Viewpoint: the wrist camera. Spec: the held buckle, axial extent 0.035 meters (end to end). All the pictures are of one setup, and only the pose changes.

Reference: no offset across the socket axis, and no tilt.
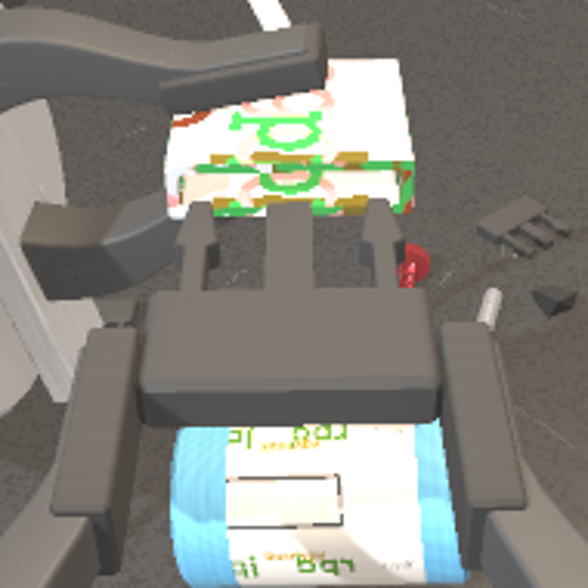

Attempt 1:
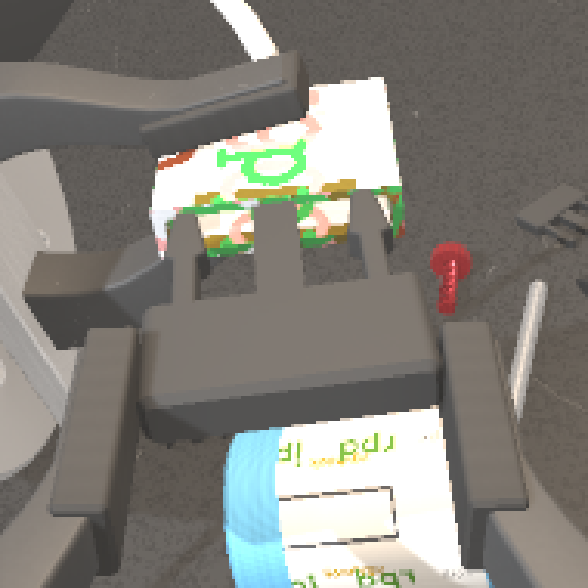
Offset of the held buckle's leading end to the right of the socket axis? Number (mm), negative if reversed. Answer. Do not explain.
0

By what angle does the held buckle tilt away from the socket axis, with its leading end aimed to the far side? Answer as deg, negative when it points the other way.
0

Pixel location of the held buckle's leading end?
(275, 214)

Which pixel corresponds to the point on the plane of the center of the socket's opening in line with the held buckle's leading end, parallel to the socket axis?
(275, 210)

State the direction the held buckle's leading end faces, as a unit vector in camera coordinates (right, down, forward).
[-0.06, -0.53, 0.85]

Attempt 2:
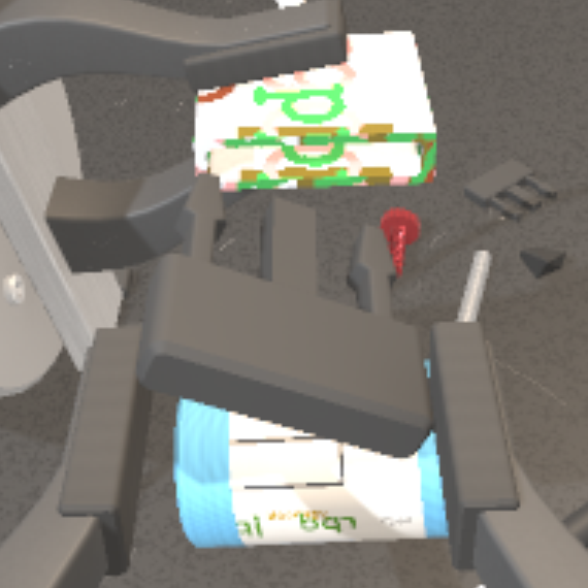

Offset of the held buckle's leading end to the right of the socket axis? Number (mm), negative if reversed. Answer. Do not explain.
-4

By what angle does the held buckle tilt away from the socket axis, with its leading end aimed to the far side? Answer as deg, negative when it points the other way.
+2

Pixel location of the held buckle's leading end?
(287, 213)

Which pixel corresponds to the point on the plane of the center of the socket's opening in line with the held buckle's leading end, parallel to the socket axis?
(285, 164)

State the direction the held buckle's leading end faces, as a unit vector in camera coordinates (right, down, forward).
[0.01, -0.54, 0.84]

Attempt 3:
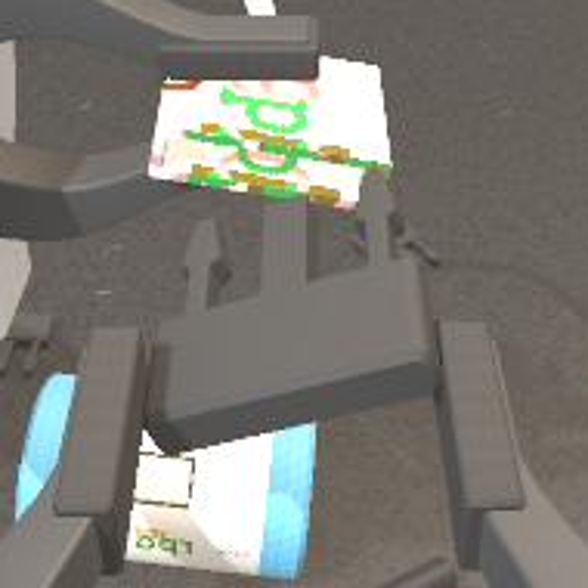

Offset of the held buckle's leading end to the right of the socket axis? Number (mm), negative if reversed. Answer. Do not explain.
+3

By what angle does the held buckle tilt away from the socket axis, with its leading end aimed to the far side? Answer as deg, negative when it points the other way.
-2

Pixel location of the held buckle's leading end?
(291, 208)

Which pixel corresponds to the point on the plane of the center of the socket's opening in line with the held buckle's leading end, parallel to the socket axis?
(291, 158)

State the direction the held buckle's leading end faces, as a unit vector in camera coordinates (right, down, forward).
[0.02, -0.56, 0.83]

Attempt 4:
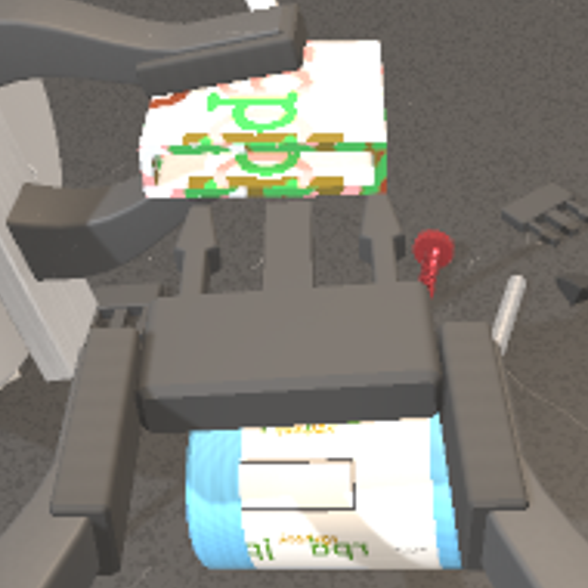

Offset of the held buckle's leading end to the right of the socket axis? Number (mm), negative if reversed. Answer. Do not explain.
+4

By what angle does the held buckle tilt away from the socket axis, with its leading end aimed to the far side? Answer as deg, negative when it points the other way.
+1

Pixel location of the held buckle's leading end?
(289, 213)

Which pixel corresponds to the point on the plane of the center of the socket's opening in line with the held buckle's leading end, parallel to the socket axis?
(291, 182)

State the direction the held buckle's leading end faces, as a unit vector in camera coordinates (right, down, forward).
[0.01, -0.54, 0.84]

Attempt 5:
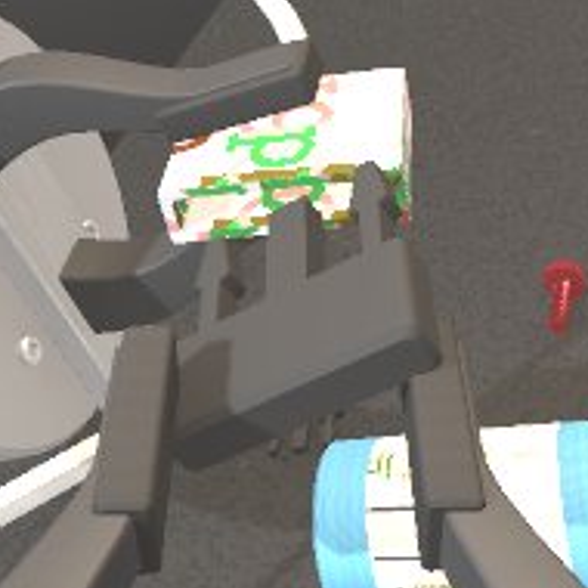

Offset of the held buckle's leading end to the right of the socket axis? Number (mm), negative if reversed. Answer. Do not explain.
+2

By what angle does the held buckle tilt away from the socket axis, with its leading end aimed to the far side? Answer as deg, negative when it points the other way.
0

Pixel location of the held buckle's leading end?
(295, 213)

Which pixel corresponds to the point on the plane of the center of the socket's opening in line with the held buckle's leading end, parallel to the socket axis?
(298, 197)

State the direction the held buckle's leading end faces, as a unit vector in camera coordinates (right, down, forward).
[0.01, -0.54, 0.84]

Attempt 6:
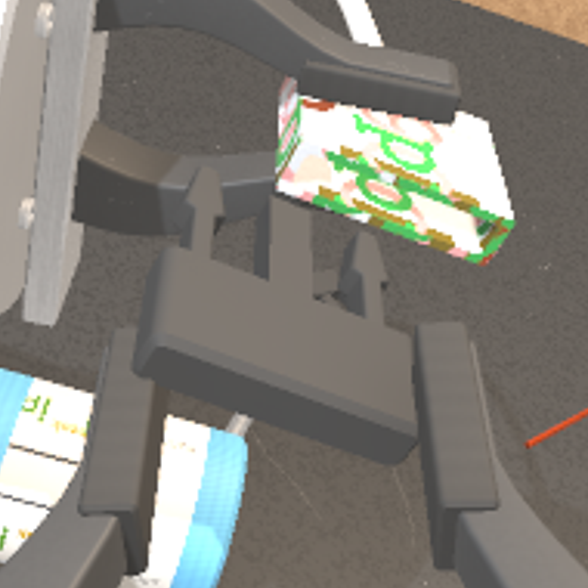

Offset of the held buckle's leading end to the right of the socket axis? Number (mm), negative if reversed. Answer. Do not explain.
-16

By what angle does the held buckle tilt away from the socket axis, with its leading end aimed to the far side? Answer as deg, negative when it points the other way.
-2

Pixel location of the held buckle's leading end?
(283, 213)

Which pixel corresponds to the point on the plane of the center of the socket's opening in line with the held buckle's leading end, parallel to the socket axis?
(284, 176)

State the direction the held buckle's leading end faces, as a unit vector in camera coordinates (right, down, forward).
[0.01, -0.54, 0.84]

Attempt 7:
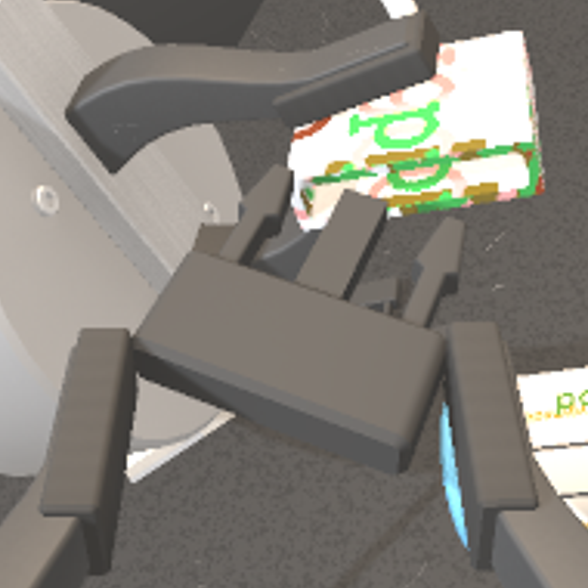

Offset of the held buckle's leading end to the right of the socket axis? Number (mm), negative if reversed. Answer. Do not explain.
-6

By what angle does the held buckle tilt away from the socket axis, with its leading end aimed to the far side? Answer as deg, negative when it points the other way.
-5

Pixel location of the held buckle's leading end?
(366, 204)

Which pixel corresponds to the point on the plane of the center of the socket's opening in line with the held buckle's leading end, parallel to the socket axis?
(369, 176)

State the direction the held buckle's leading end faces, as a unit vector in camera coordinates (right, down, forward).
[0.40, -0.60, 0.70]
